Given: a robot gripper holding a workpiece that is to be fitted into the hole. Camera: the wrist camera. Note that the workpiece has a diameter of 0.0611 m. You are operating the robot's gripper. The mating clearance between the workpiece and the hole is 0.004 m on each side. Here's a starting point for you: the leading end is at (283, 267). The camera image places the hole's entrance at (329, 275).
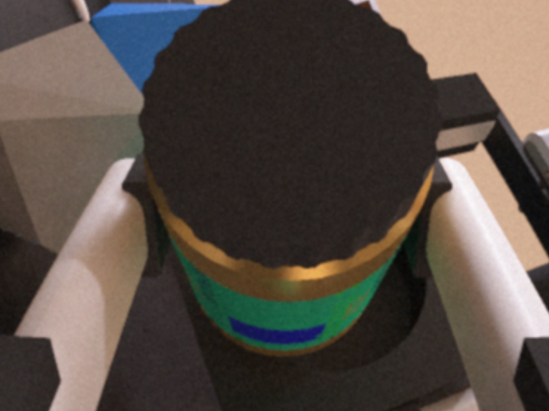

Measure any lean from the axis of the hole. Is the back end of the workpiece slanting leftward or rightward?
It slants rightward.
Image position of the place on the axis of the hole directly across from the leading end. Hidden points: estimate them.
(330, 266)
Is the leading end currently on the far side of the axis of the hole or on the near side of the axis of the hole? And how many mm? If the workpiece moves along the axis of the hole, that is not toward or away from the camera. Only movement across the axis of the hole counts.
near side, 2 mm
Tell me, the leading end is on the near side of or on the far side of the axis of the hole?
near side
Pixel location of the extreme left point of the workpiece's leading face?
(199, 260)
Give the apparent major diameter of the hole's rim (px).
197 px
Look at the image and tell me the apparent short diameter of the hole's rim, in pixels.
181 px
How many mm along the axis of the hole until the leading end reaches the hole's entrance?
7 mm
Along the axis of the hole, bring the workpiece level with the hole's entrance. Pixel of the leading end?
(283, 276)
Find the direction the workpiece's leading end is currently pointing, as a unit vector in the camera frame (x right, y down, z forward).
[-0.02, 0.37, 0.93]
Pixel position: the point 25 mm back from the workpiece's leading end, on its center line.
(284, 243)
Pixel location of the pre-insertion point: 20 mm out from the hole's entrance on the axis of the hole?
(333, 251)
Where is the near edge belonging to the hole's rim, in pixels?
(323, 371)
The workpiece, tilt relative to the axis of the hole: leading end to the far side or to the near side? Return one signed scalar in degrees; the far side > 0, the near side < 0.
6
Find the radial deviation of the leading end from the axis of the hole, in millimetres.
16 mm
